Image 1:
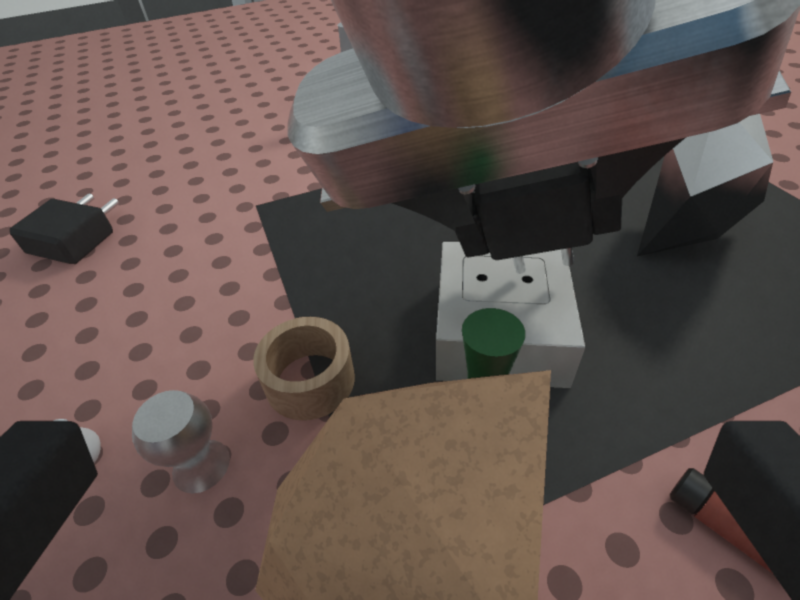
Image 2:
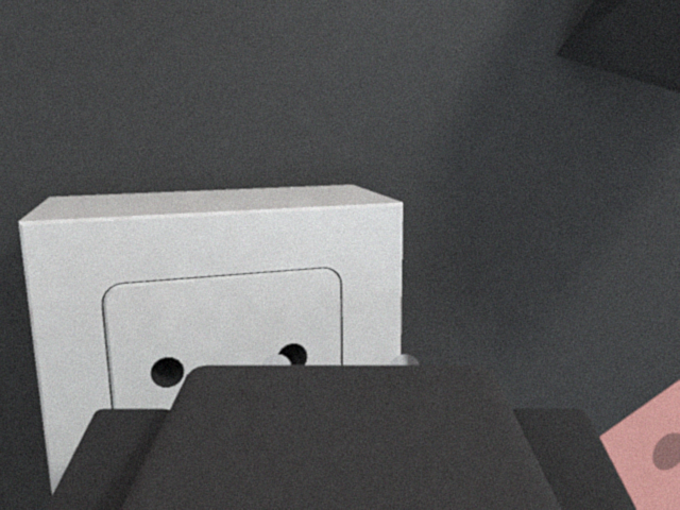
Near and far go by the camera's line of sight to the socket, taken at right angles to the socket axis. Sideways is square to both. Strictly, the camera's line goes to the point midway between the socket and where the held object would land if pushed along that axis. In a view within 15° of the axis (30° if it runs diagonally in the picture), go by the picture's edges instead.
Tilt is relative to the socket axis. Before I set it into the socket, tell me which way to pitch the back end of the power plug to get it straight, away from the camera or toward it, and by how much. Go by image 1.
Away from the camera by 7.6°
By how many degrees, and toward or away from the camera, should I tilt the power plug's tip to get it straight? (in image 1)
7.6 degrees, toward the camera.
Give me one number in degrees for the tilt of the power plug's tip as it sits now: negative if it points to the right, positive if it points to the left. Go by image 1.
-15.0°
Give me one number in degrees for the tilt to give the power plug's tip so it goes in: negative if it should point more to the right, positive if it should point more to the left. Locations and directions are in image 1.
+15.0°
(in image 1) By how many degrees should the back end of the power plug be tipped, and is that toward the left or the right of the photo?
15.0°, toward the right.
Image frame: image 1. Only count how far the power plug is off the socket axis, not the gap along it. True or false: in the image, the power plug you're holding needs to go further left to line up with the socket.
True
